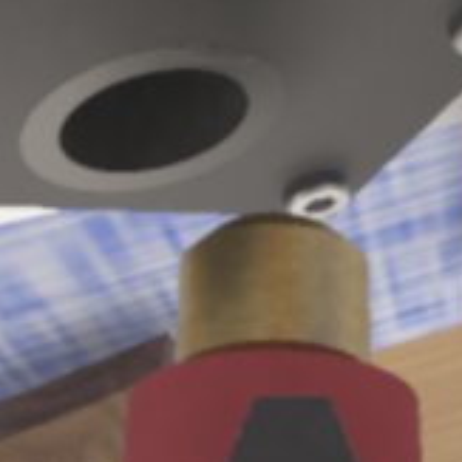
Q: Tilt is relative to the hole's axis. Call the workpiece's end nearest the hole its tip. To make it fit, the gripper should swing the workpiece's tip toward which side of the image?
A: Left

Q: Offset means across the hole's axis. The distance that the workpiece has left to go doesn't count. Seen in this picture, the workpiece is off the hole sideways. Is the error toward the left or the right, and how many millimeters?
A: Toward the right, 6.8 mm

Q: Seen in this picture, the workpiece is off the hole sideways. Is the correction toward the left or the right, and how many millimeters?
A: Toward the left, 6.8 mm

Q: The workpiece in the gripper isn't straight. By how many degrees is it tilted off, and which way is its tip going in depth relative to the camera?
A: 3°, tip away from the camera

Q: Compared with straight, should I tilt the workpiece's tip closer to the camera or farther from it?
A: Closer to the camera.

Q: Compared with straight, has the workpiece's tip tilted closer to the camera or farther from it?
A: Farther from the camera.

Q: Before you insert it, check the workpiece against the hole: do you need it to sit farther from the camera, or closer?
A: Closer

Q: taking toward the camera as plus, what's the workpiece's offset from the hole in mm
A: -6.7 mm

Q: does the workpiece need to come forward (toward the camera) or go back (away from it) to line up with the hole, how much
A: forward, 6.7 mm
